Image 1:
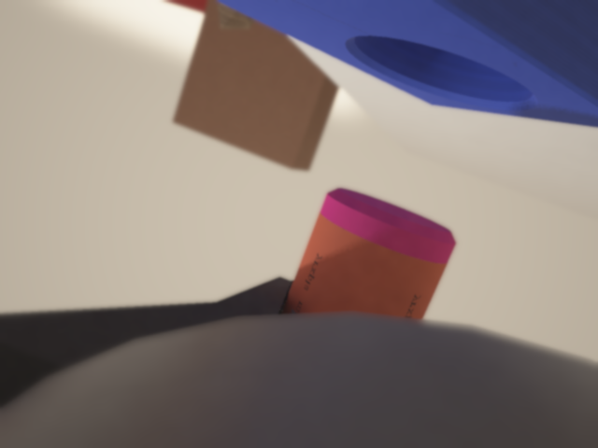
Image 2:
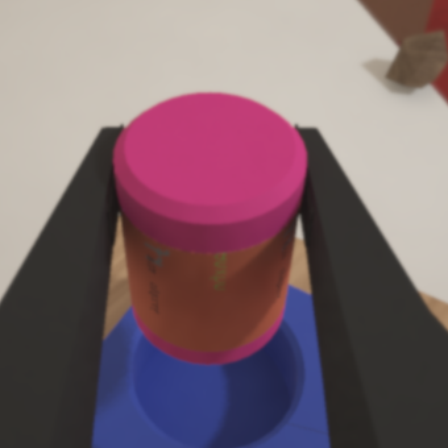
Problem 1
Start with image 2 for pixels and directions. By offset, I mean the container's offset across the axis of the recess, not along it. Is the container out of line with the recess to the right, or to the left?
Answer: left
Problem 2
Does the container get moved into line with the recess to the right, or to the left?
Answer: right
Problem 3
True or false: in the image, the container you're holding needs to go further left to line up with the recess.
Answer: False
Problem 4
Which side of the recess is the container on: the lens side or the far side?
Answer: the lens side
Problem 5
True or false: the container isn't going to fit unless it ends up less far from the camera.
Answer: False
